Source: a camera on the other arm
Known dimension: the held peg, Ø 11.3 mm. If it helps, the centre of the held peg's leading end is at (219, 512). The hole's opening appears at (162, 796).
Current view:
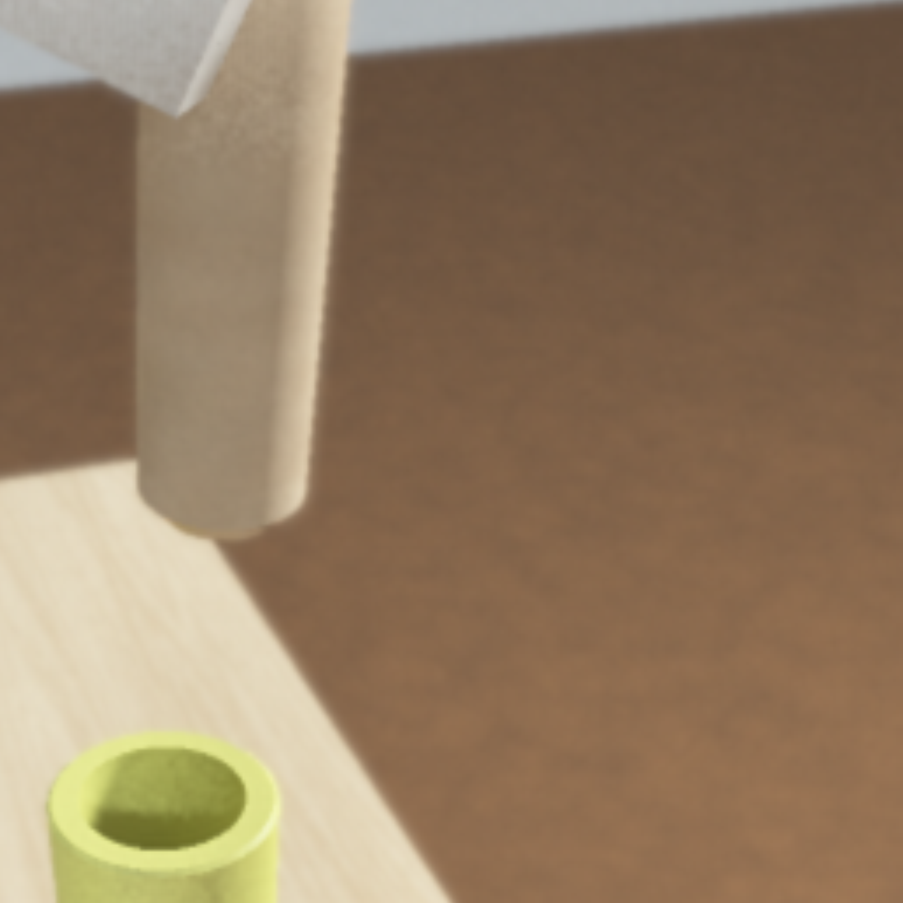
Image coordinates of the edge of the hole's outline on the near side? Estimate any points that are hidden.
(162, 851)
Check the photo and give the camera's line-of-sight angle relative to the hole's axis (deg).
52°
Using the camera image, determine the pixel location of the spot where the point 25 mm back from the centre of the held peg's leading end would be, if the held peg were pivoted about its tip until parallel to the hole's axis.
(218, 87)
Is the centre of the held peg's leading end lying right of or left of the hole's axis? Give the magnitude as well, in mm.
Right, 4.4 mm
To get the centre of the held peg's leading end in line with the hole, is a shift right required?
No
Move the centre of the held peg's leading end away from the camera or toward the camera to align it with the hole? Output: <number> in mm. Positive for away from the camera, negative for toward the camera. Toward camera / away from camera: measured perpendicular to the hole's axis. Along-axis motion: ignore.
-4.8
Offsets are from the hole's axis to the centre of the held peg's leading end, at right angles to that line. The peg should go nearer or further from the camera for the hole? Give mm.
Nearer, 4.8 mm.
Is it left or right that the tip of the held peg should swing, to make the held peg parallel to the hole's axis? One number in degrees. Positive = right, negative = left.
3
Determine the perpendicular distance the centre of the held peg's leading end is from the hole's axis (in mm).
6.5 mm
